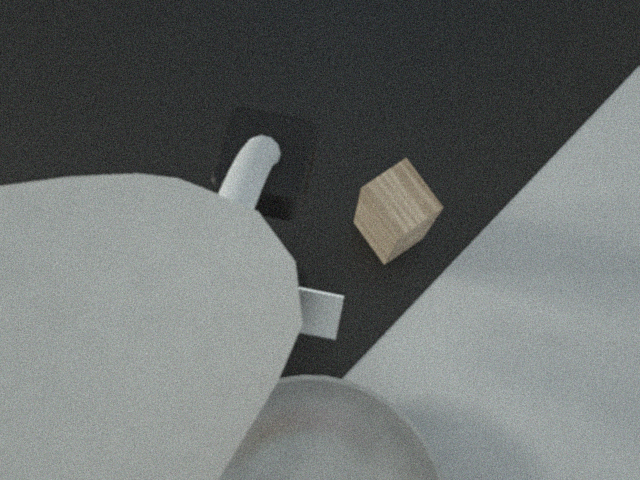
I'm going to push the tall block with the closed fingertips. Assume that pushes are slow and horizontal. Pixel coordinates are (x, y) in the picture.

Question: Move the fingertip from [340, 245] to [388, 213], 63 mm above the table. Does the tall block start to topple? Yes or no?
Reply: Yes

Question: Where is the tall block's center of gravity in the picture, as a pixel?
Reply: [394, 215]
